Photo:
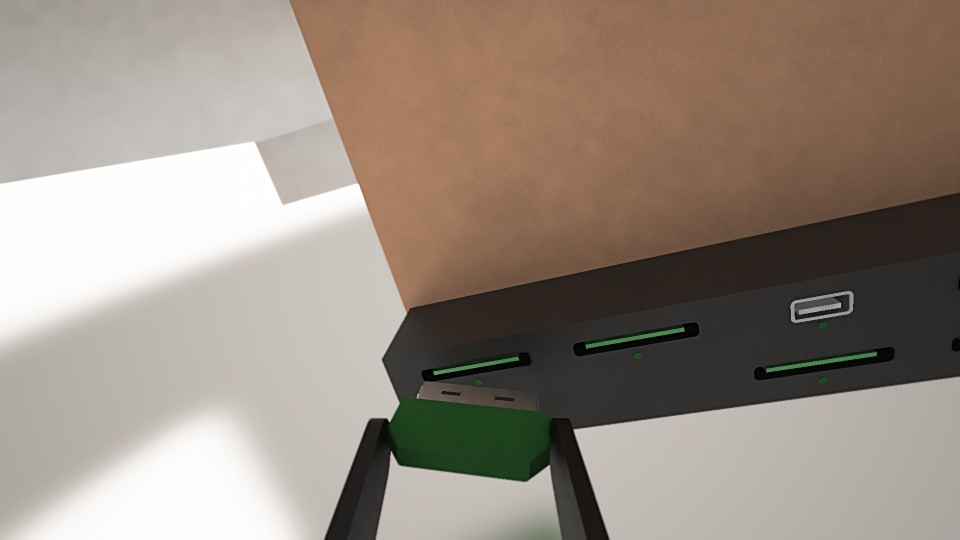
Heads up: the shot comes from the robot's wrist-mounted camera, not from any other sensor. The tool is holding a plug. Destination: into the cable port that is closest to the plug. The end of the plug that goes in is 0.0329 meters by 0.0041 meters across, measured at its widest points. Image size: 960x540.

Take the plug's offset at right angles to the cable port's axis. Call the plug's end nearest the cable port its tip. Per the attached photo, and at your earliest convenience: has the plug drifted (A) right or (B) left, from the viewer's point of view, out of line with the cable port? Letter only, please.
A

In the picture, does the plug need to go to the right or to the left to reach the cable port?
It needs to go to the left.

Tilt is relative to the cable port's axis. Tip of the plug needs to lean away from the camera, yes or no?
No

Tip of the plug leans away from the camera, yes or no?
Yes

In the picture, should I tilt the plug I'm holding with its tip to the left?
Yes

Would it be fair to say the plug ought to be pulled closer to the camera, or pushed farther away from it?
pulled

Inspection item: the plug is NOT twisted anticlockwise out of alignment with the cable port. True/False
True

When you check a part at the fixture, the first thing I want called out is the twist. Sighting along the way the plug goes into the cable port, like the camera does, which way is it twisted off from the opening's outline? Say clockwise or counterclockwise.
clockwise
